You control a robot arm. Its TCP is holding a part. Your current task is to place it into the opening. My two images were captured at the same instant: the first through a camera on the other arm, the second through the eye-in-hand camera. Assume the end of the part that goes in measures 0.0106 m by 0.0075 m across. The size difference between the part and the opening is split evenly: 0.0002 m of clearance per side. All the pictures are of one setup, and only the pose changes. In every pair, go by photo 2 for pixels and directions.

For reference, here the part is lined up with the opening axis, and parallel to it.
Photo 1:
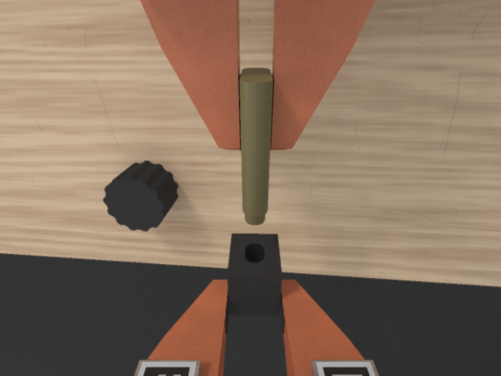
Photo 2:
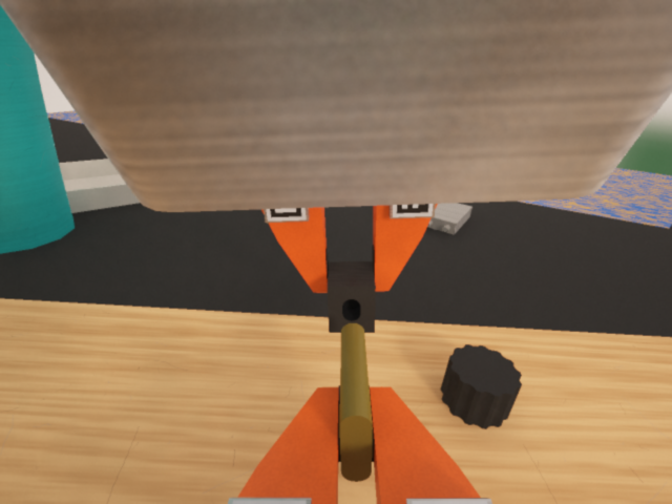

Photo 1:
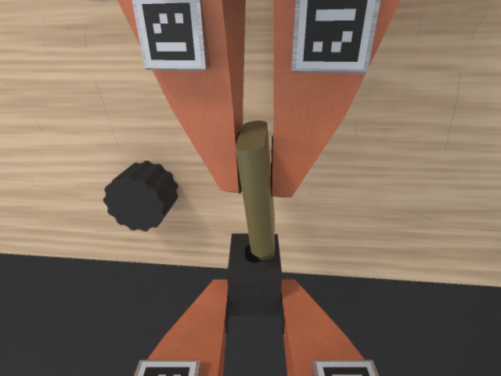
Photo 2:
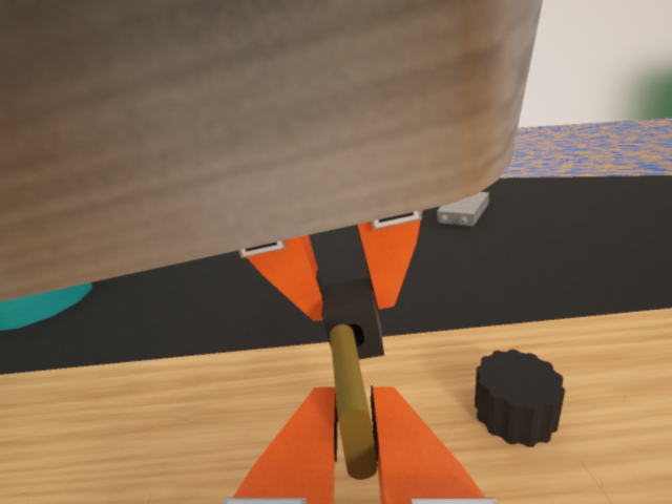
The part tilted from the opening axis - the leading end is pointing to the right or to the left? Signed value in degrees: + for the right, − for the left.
-6
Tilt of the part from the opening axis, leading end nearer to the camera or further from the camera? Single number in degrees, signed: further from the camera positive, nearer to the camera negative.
2
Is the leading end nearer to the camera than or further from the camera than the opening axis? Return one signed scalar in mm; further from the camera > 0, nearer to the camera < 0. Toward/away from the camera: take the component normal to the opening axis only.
1.1
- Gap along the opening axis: 1.0 mm

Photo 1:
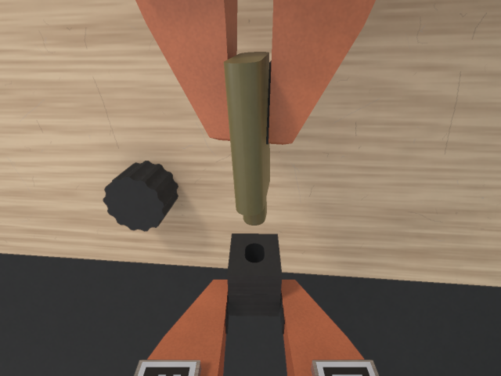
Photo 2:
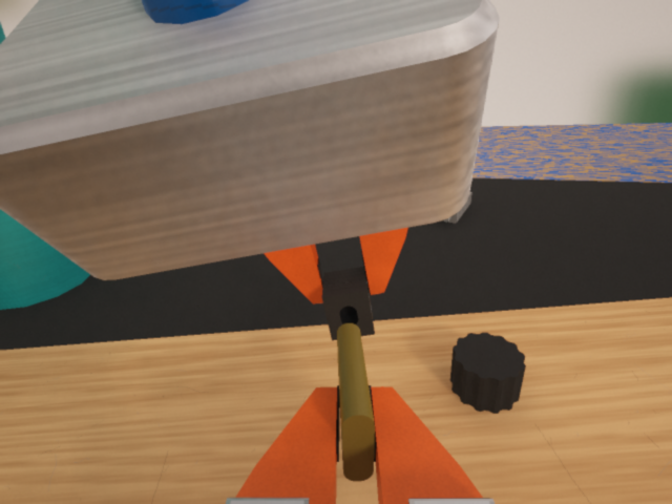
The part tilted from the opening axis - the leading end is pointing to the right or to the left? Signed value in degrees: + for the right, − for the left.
-2
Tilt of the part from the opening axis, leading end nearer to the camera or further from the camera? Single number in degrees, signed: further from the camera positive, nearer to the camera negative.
0
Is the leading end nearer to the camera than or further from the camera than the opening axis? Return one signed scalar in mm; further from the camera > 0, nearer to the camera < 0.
-6.4
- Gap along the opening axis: 22.7 mm
